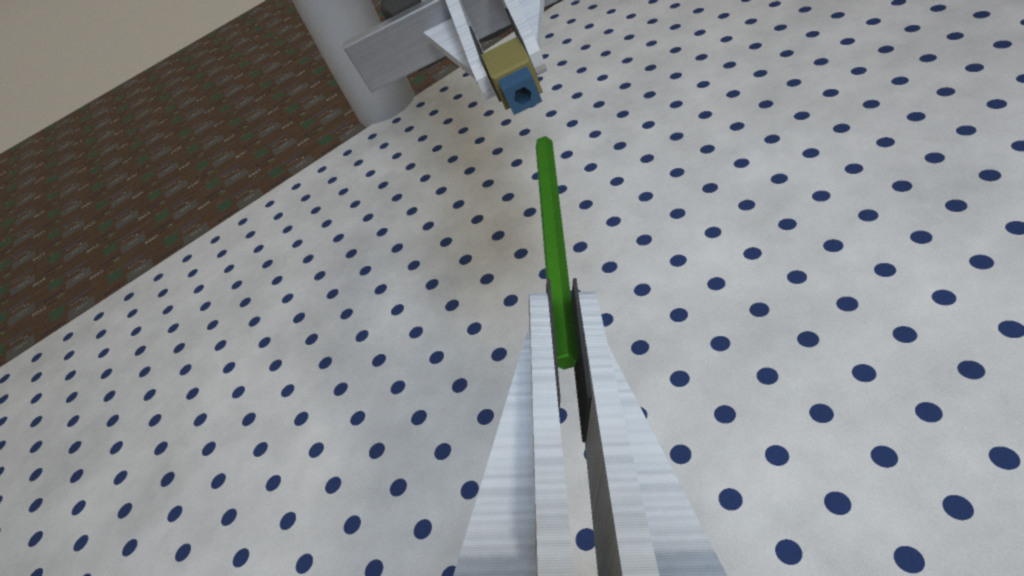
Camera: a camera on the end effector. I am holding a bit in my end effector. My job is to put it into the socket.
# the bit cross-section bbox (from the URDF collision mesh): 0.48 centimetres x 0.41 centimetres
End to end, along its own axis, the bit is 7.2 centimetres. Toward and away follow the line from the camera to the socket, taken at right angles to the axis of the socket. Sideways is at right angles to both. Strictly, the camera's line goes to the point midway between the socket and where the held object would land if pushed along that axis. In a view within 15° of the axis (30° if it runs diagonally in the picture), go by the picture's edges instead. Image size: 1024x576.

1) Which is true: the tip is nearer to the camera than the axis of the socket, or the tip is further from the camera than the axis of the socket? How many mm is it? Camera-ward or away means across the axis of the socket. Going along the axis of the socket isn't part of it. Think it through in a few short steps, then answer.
Tip at (543, 143), socket at (522, 96)
Gap along the axis ≈ 12.6 mm
Pushed straight in, it lands at (533, 121)
Its miss has a component of 27.1 px further from the camera
Scale that way ≈ 3.31 px/mm
Offset = 27.1 / 3.31 = 8.2 mm
=> further, 8.2 mm

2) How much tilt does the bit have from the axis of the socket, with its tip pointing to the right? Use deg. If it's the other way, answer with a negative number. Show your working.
Tip at (543, 143)
50 mm back along its center line: (557, 277)
If it were straight, that would be at (601, 262)
The difference has a component of 46.4 px to the left
At about 4.92 px/mm, that's 46.4 / 4.92 = 9.4 mm
Its back end leans asin(9.4 / 50) = 11° that way, so its tip points to the right
=> 11
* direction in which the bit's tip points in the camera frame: [-0.02, -0.72, 0.69]
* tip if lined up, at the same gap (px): (533, 117)
